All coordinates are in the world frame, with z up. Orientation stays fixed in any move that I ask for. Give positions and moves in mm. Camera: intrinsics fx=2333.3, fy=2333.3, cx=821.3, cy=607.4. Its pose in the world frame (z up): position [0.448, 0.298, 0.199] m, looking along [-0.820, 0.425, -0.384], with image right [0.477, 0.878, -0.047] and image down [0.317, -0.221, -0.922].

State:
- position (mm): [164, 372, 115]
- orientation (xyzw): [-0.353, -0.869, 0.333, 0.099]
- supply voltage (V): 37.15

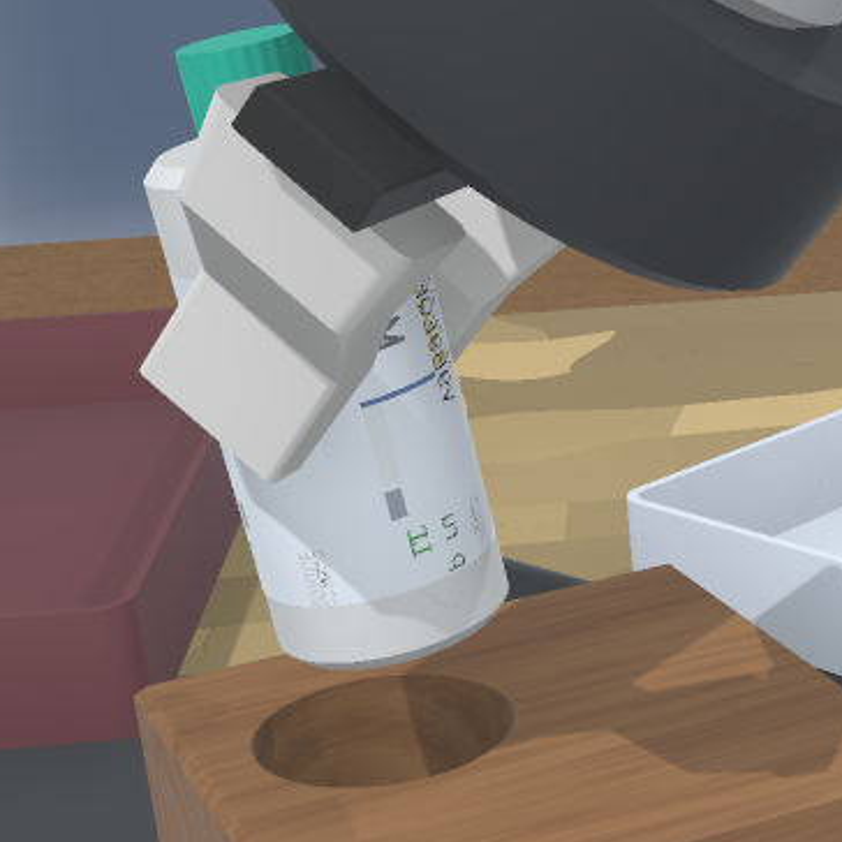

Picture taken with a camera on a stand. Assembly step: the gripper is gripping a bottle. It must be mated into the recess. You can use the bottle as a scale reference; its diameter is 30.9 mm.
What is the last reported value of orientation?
[-0.353, -0.869, 0.333, 0.099]
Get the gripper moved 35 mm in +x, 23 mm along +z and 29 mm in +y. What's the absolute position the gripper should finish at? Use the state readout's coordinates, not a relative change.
[199, 401, 138]
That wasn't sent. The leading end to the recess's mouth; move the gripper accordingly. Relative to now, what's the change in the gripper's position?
[-4, -3, -16]
